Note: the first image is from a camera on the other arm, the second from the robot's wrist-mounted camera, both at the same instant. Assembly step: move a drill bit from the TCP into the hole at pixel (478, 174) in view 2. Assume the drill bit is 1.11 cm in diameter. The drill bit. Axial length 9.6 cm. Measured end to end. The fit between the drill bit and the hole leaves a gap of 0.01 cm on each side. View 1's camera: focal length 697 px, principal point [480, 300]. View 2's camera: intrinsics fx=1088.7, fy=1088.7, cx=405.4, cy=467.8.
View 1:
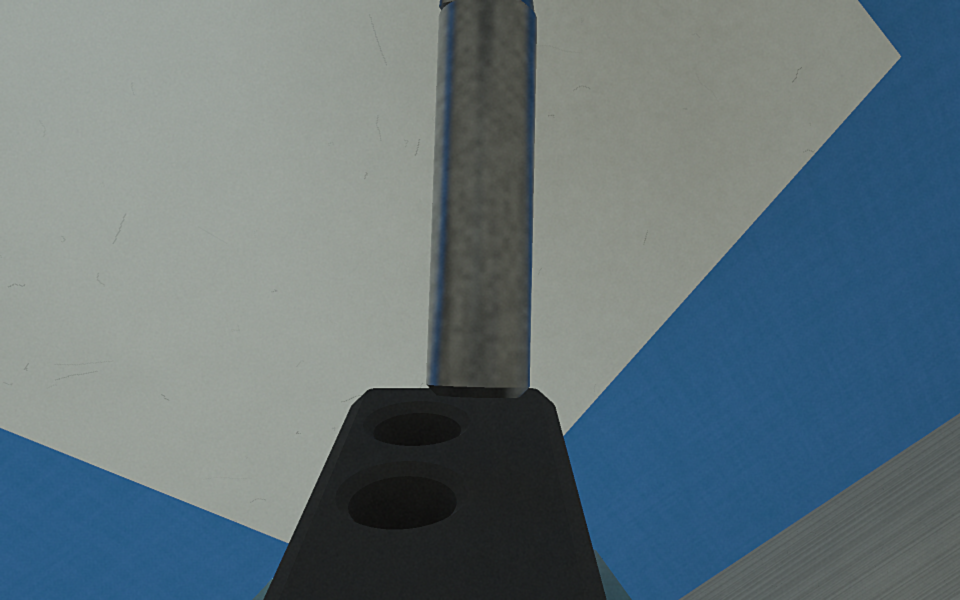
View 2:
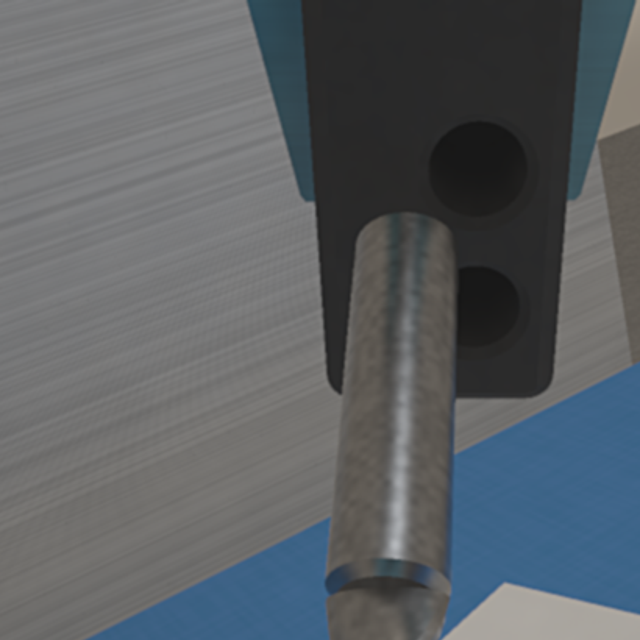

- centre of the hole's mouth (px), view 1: [402, 492]
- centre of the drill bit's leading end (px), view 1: [477, 396]
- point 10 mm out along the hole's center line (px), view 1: [399, 403]
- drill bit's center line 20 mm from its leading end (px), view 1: [482, 212]
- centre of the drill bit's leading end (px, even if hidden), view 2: [407, 243]
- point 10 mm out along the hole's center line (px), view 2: [481, 210]
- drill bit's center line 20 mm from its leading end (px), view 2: [399, 389]
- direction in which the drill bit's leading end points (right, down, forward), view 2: [0.04, -0.84, 0.55]
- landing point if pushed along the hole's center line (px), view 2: [409, 209]
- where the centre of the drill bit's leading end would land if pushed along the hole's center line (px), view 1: [477, 472]

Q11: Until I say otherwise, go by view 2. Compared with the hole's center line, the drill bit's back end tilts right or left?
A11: left

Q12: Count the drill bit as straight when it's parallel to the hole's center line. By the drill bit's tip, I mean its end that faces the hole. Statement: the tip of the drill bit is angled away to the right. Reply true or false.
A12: true

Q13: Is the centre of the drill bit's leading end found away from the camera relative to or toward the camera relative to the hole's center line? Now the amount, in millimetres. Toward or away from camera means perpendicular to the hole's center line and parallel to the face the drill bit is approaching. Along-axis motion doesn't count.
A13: 4.0 mm away

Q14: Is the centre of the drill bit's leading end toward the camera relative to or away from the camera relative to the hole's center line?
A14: away

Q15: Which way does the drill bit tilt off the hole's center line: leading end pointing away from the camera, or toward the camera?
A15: toward
